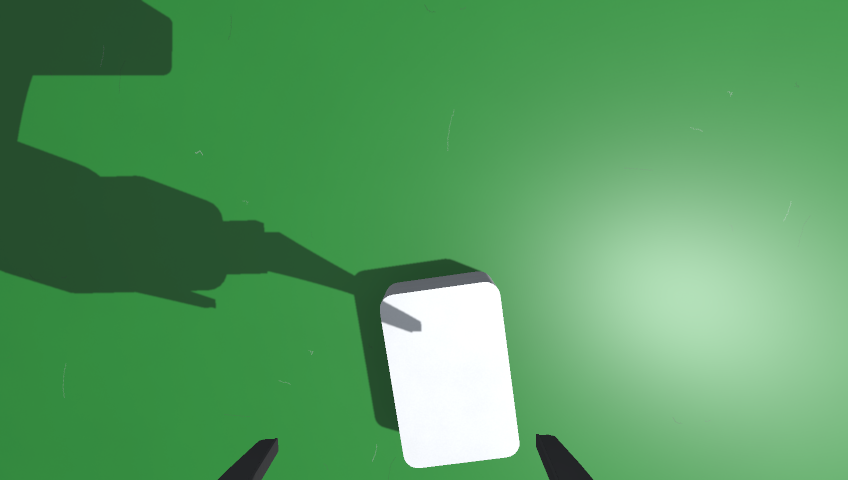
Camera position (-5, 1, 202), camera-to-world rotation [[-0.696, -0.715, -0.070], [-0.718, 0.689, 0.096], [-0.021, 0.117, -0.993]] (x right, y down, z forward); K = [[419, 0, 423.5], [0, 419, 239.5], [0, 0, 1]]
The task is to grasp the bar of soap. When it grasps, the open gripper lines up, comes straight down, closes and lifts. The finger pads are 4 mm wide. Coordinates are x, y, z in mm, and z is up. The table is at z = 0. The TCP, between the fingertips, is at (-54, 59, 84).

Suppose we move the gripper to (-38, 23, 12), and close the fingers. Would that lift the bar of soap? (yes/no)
no

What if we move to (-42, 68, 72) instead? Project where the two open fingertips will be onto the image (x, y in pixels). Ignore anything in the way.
(246, 413) and (480, 409)

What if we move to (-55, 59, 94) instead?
(267, 468) and (547, 464)
